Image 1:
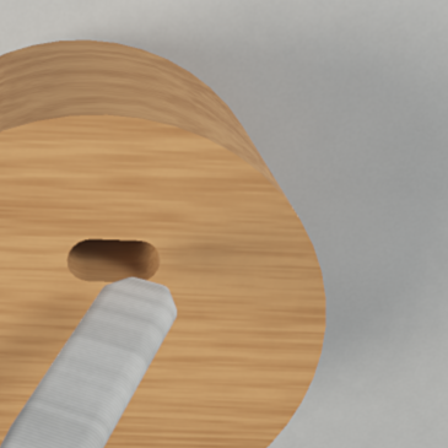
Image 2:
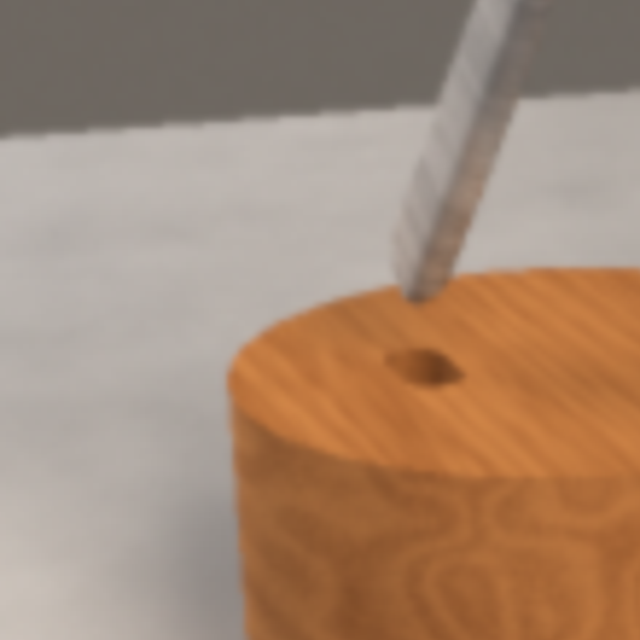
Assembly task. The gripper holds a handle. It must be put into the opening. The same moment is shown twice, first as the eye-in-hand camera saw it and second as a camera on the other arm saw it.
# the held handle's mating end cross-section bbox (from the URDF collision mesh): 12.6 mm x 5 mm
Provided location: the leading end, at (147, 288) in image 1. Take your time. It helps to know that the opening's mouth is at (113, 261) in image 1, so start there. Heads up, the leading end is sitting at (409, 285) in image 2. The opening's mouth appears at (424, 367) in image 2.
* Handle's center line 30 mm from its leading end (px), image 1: (70, 415)
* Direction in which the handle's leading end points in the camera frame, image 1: [0.45, -0.60, 0.66]
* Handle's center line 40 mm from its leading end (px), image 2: (509, 17)
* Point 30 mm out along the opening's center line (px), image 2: (414, 130)
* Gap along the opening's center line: 9.5 mm
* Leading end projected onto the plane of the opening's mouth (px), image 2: (412, 357)
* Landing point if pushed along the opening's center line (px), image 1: (140, 261)
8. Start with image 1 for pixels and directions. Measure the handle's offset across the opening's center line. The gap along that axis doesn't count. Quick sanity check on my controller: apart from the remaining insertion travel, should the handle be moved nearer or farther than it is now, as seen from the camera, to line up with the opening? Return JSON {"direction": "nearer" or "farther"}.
{"direction": "nearer"}
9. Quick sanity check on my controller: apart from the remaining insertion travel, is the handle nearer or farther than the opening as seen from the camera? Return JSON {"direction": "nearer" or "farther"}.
{"direction": "farther"}
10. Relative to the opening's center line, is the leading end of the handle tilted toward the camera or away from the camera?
Toward
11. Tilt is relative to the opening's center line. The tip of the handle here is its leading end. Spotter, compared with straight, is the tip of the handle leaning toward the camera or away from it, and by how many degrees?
Toward the camera, 4.5°
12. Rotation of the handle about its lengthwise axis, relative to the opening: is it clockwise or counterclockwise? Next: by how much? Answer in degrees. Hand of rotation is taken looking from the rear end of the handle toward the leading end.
Counterclockwise, 2.0°
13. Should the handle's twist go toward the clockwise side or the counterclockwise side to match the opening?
clockwise
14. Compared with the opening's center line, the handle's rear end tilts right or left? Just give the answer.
Left
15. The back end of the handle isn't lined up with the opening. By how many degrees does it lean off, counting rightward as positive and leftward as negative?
-28.3°
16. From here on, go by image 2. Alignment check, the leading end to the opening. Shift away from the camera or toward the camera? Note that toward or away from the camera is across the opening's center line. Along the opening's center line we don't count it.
Toward
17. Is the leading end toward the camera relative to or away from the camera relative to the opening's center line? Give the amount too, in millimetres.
Away, 4.3 mm
